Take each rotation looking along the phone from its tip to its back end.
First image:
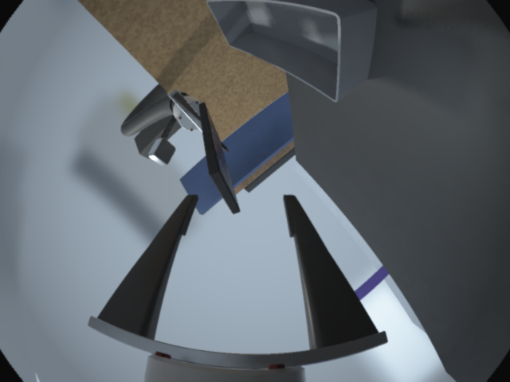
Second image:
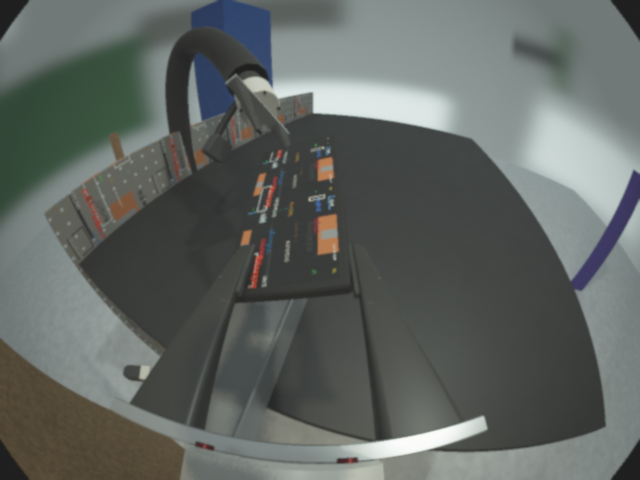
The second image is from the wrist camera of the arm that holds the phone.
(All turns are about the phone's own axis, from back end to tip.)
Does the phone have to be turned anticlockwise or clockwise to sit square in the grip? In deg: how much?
anticlockwise, 15°

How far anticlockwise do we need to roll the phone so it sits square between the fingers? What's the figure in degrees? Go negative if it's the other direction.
15
